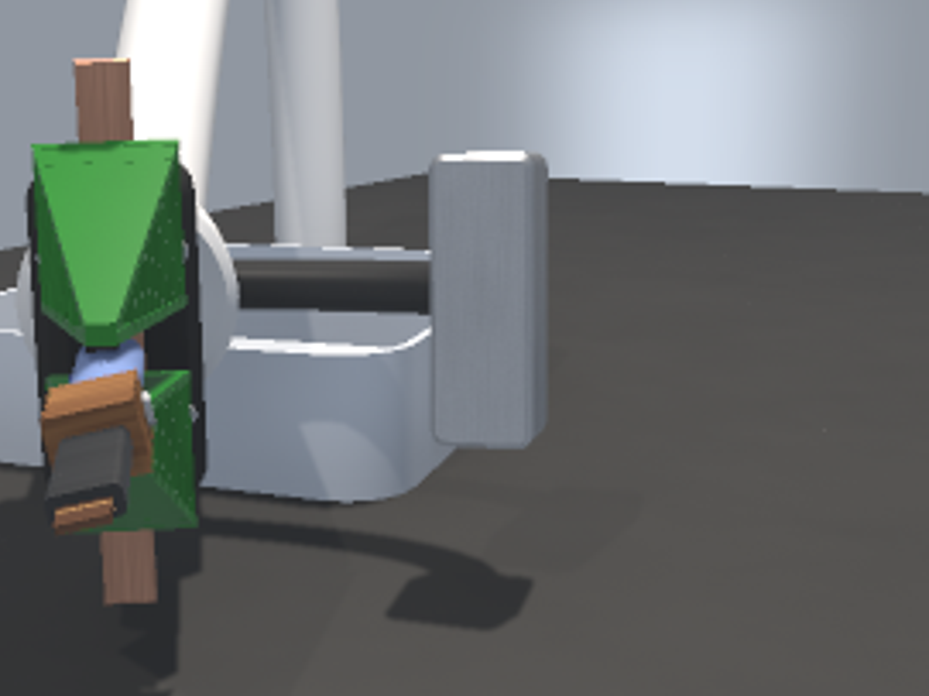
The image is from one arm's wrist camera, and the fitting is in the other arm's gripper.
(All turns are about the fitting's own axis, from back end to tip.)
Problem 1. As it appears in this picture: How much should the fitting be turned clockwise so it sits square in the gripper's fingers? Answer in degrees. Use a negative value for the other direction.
+10.6

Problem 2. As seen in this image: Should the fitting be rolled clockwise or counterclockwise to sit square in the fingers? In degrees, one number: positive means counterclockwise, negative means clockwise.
-10.6
